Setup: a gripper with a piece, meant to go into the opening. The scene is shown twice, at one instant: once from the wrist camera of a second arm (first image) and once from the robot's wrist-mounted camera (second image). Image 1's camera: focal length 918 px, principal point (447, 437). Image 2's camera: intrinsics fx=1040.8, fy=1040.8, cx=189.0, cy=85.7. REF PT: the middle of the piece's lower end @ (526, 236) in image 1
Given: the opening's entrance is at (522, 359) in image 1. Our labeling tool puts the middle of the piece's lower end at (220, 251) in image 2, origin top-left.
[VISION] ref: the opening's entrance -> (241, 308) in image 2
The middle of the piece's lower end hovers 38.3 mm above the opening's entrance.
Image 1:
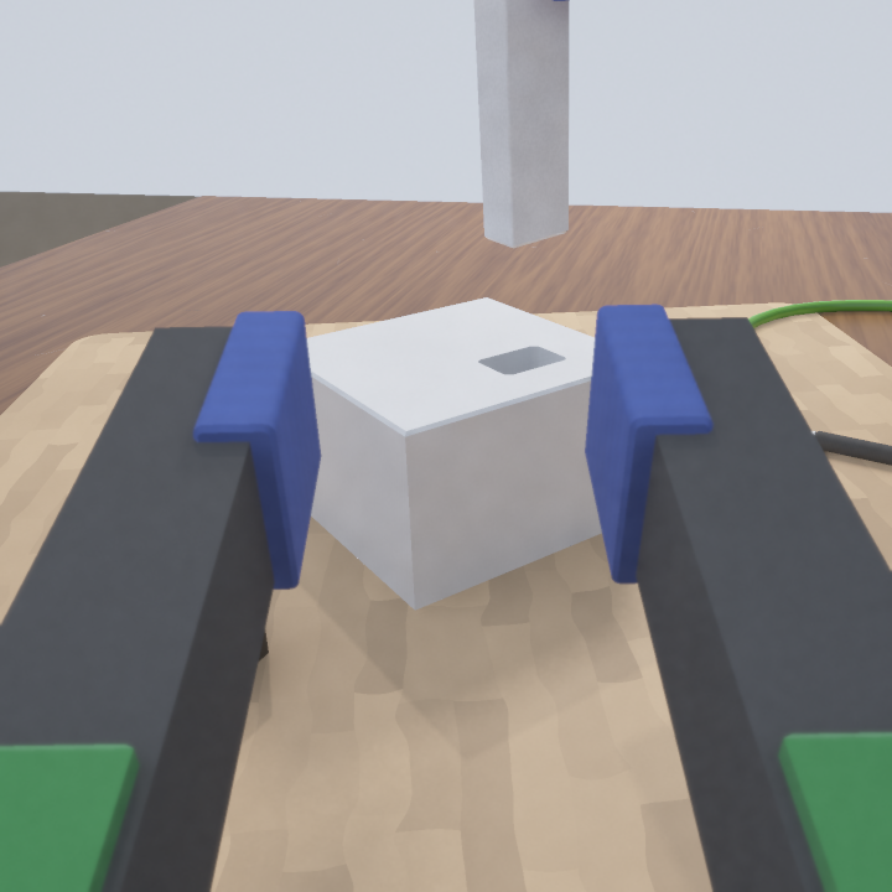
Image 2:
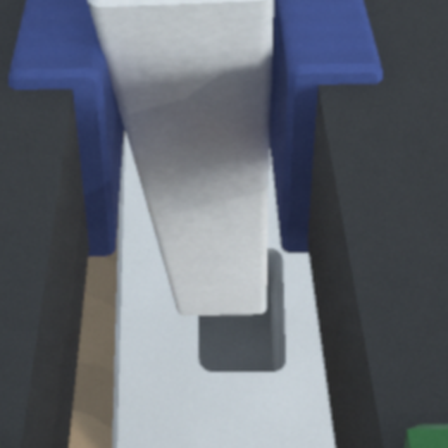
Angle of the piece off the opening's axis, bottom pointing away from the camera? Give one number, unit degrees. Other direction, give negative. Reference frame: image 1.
5

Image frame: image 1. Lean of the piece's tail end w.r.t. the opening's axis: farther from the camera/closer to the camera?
closer

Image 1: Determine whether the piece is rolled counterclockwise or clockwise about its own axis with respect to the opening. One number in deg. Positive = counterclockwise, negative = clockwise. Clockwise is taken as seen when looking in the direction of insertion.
1

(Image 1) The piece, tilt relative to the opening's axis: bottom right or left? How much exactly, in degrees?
right, 1°

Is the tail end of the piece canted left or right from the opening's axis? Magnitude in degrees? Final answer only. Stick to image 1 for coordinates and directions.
left, 1°

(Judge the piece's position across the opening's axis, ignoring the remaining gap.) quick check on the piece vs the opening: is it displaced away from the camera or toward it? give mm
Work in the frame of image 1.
toward the camera, 5.0 mm
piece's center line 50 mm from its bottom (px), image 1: (522, 41)
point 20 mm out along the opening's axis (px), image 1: (522, 295)
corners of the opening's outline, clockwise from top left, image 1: (475, 361), (535, 344), (569, 358), (507, 376)
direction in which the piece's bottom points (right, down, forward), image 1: [0.06, 0.87, 0.50]
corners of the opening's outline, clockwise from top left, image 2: (198, 247), (282, 247), (286, 372), (198, 372)
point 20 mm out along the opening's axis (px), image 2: (245, 287)
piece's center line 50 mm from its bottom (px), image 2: (205, 117)
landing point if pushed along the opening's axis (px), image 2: (216, 297)
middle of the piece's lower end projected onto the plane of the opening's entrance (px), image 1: (526, 365)
